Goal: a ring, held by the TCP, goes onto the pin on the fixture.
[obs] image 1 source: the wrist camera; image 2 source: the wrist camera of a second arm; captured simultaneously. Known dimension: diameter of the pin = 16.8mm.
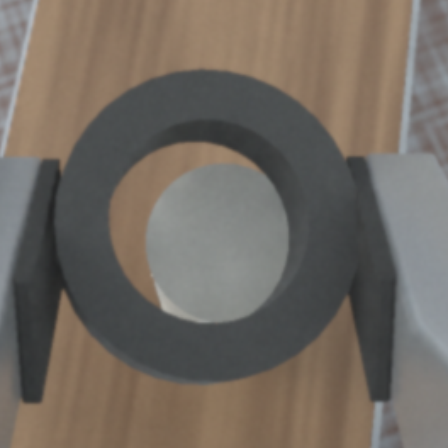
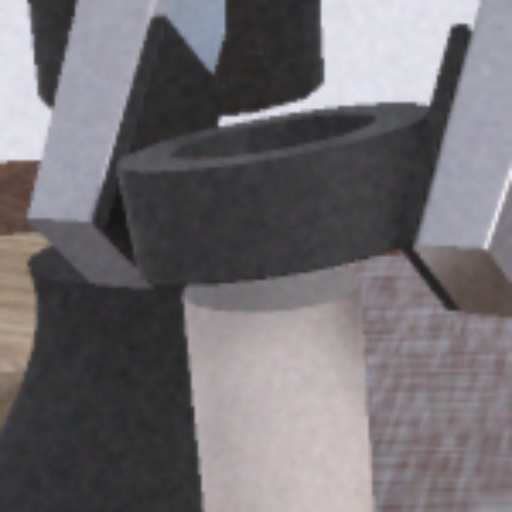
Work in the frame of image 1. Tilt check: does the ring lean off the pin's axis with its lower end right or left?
Left
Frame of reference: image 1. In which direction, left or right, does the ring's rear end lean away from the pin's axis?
Right
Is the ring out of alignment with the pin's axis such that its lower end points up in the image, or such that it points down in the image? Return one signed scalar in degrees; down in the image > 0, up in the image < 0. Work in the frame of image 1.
-1
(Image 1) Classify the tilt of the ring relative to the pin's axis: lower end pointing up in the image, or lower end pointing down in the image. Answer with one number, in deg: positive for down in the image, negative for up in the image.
-1
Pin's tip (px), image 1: (224, 241)
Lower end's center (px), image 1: (197, 233)
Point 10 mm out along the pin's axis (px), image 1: (225, 224)
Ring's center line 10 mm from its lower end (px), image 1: (209, 218)
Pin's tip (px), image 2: (271, 287)
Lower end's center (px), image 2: (293, 246)
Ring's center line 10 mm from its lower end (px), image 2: (274, 137)
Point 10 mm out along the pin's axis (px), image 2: (262, 180)
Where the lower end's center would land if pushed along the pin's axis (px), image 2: (296, 290)
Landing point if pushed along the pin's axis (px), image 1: (197, 240)
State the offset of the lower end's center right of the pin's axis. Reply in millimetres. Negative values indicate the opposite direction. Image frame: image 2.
+2.4
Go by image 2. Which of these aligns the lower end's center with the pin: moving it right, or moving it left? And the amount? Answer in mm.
2.4 mm left
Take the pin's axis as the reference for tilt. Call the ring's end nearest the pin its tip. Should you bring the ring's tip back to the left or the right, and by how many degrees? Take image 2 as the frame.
The left, 6°
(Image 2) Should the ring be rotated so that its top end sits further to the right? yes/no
yes
